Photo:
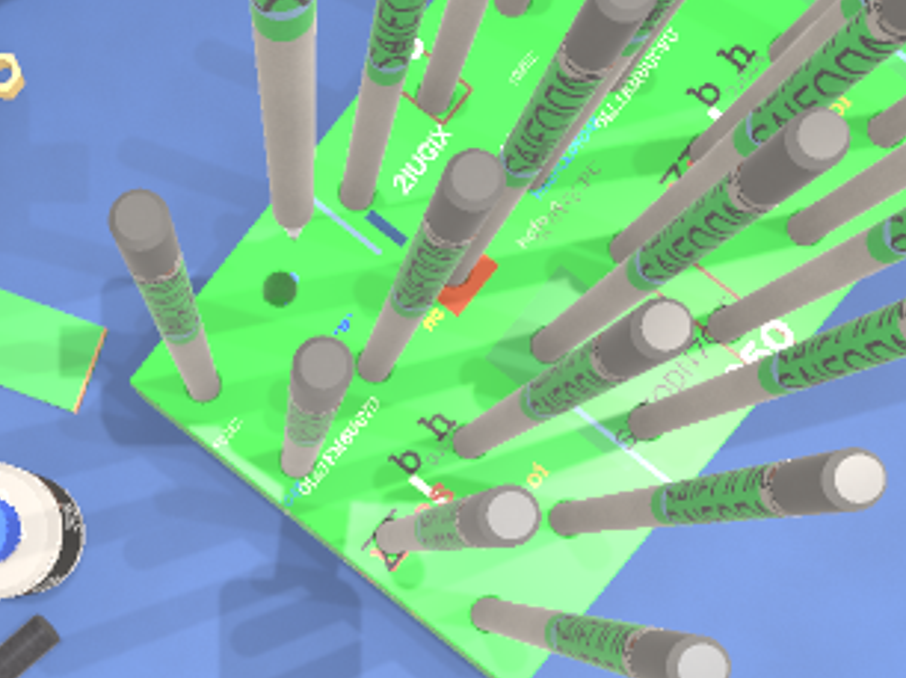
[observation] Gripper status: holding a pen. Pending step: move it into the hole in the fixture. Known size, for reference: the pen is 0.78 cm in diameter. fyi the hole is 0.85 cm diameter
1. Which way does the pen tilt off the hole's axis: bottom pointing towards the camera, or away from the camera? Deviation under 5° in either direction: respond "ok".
ok
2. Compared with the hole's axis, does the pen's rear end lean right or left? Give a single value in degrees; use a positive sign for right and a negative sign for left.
-2.3
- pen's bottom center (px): [294, 239]
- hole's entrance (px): [279, 288]
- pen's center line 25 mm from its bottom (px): [292, 193]
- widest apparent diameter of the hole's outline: 35 px
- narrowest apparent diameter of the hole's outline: 35 px
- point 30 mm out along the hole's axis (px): [281, 247]
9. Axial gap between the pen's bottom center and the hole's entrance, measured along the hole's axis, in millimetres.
Unclear from this far: about 18 to 42 mm. A closer look would help.
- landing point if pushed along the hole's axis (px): [291, 286]
